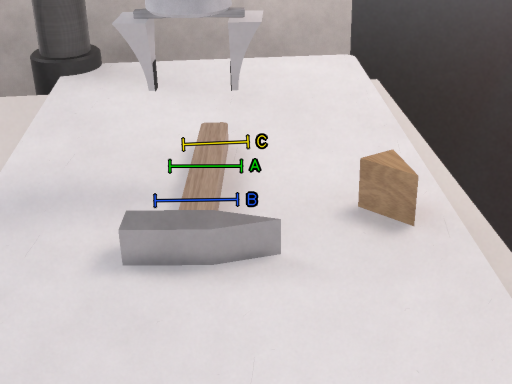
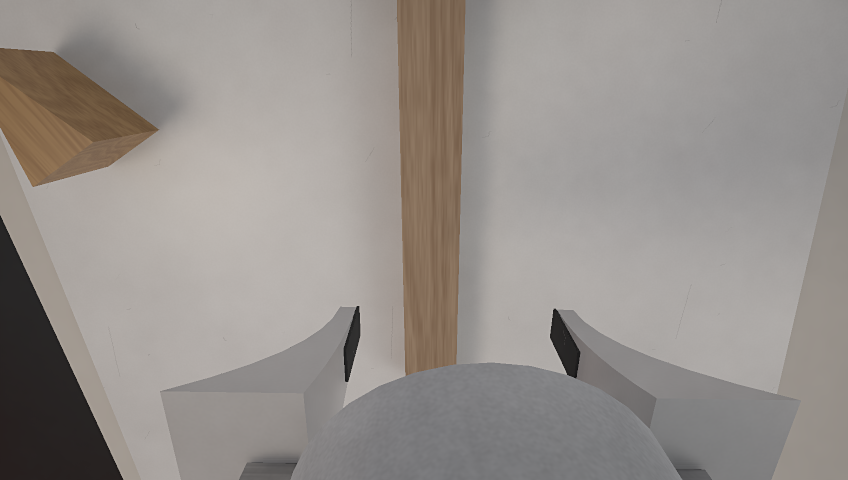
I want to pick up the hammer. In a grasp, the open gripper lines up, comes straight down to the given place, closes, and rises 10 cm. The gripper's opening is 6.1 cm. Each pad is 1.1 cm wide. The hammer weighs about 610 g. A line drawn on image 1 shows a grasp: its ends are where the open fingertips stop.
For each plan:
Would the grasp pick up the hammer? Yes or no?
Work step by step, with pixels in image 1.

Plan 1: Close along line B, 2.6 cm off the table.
Open fingertips: (155, 200) and (237, 199)
Way in: clear.
Between the pads: nothing. They close 0.5 cm short of it.
Answer: No
